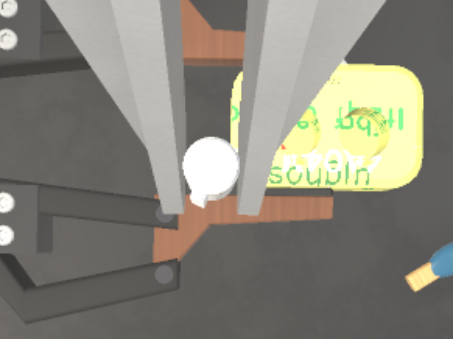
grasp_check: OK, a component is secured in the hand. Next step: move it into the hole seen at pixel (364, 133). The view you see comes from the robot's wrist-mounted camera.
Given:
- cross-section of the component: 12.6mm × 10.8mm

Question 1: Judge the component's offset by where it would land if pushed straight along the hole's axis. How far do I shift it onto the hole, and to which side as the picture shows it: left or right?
37.0 mm to the right
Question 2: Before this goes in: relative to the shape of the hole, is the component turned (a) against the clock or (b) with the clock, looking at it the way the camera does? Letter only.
b
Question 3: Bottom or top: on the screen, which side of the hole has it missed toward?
bottom
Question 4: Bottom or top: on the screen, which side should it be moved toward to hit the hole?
top
